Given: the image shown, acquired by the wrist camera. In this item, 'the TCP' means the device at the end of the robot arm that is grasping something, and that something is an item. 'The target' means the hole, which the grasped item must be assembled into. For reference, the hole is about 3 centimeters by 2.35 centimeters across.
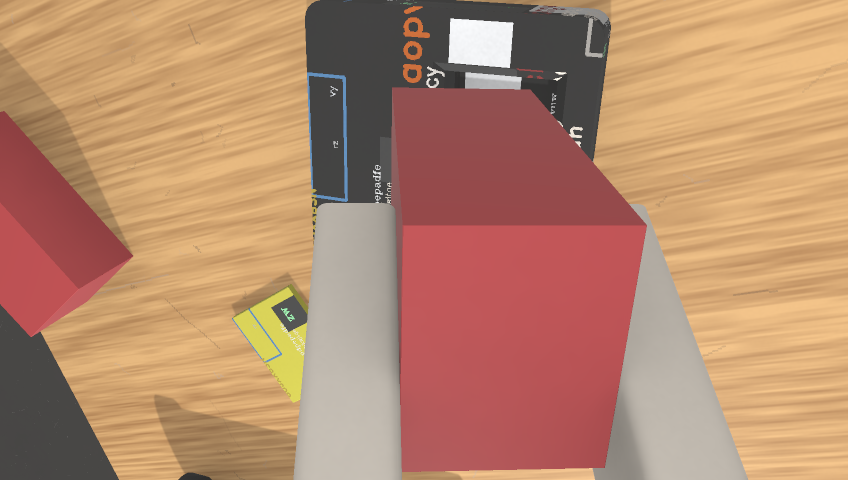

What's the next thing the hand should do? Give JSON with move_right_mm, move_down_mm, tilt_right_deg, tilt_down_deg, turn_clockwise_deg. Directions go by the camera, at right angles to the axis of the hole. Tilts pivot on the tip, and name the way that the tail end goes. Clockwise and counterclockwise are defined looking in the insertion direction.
{"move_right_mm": 0.1, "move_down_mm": 3.6, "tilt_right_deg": -21, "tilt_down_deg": -1, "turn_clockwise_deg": 0}
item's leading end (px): (457, 172)
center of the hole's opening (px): (492, 148)
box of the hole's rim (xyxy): [436, 72, 556, 222]
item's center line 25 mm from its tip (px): (475, 232)
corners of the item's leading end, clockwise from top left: (392, 87), (530, 89), (515, 249), (390, 249)
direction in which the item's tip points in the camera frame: [-0.06, -0.42, 0.91]
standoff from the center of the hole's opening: 29 mm
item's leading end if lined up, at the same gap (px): (457, 192)
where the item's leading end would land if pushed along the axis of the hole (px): (493, 132)
